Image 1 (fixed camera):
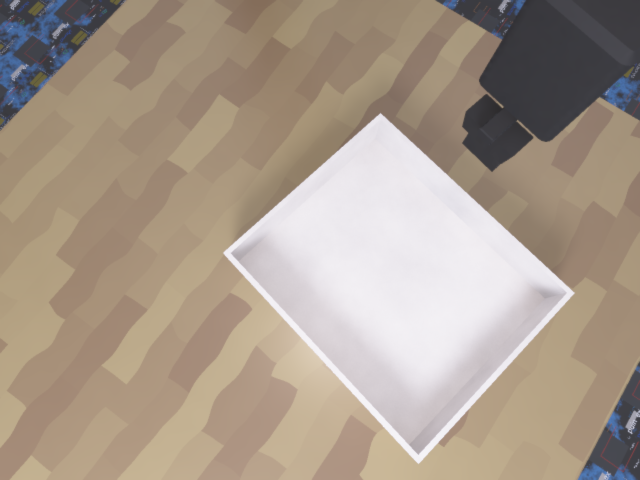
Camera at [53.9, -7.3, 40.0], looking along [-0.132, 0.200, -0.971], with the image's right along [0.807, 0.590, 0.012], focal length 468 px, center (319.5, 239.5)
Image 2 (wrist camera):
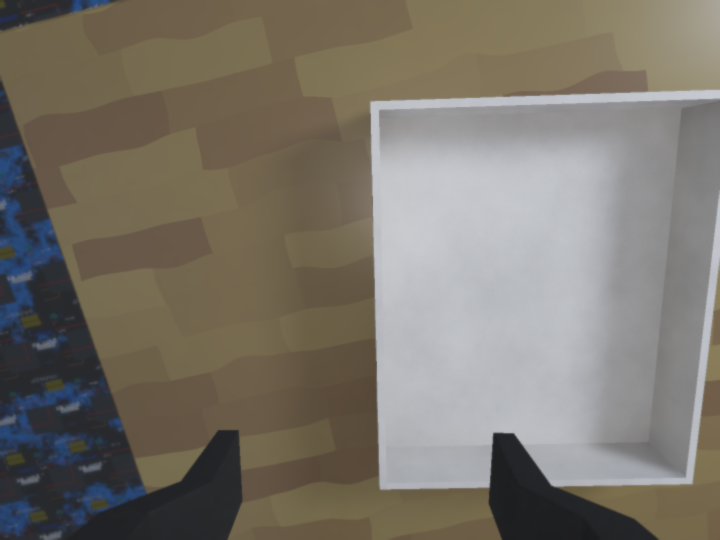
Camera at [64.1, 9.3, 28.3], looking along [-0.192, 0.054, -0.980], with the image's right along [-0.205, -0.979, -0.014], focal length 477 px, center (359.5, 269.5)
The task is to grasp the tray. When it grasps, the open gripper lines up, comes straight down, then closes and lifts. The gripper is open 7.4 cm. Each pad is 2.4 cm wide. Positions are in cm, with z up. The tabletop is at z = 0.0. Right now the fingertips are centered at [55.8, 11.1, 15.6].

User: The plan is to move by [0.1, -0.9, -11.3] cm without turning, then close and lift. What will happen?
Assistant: The fingers miss it, and close on air.

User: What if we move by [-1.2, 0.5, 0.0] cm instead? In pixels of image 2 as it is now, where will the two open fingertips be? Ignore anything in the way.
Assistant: [236, 504] and [481, 507]

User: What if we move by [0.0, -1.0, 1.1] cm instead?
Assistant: [265, 484] and [537, 488]

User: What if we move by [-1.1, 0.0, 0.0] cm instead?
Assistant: [250, 499] and [496, 502]

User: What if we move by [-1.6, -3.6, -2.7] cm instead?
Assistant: [370, 443] and [579, 445]

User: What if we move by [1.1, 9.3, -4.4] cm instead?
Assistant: [35, 417] and [222, 418]
